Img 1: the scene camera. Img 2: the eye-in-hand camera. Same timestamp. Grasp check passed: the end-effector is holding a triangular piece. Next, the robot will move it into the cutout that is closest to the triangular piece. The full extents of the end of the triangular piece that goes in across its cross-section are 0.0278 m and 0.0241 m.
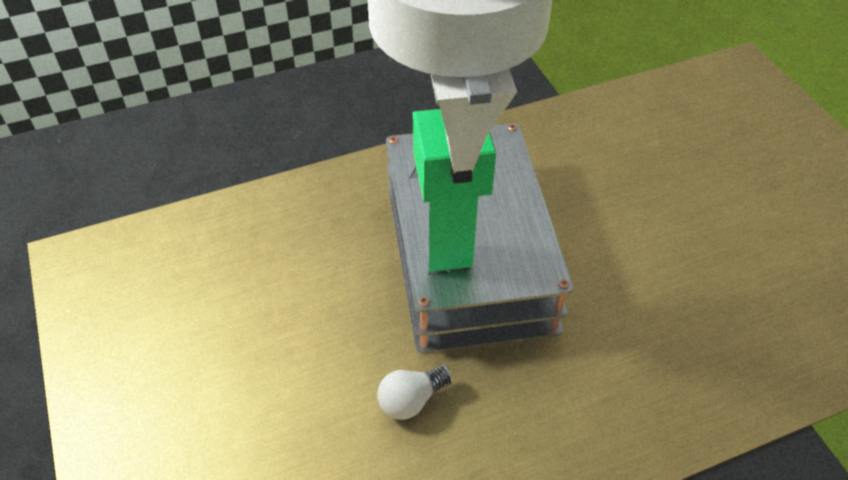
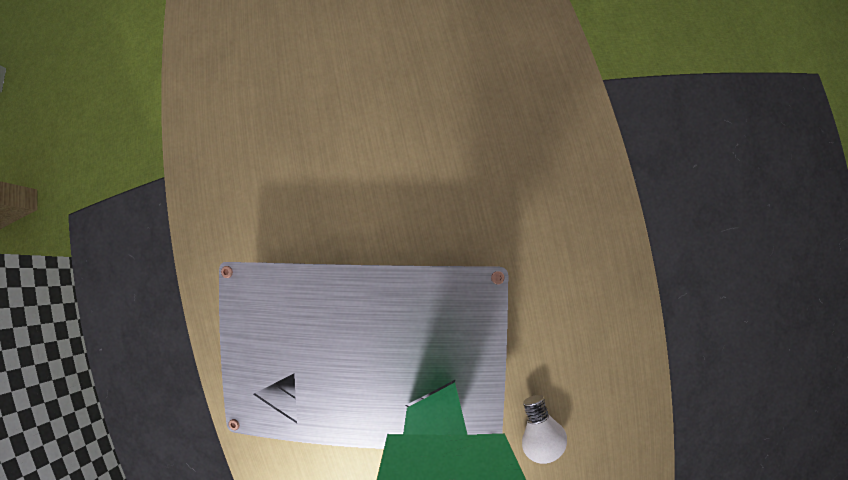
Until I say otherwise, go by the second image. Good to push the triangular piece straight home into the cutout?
Yes. It's lined up and straight, so slide it straight in.
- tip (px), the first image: [448, 259]
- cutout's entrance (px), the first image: [448, 261]
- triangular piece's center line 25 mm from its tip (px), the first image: [449, 233]
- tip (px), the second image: [438, 407]
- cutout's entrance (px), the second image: [438, 406]
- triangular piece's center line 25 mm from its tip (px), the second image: [440, 426]
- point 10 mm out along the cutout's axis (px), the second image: [438, 412]
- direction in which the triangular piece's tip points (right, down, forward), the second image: [0.01, 0.06, 1.00]
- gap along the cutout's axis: 2.4 mm
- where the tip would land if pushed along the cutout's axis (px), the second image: [438, 406]
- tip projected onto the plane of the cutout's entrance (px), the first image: [448, 261]
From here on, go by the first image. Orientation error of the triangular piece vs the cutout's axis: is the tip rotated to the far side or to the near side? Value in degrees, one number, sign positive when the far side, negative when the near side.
0
